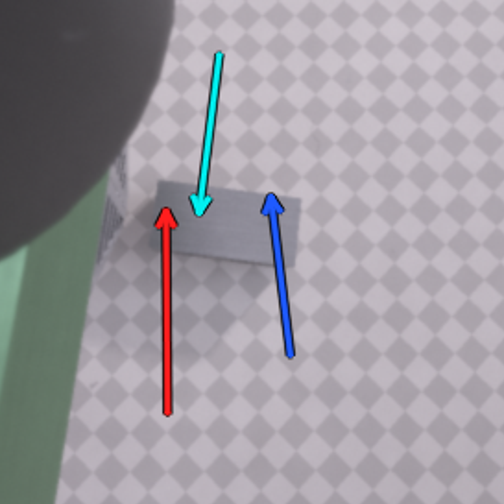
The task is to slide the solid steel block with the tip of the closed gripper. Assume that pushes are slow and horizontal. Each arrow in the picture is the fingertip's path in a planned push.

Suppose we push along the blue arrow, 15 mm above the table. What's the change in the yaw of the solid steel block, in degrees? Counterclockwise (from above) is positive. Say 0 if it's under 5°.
54
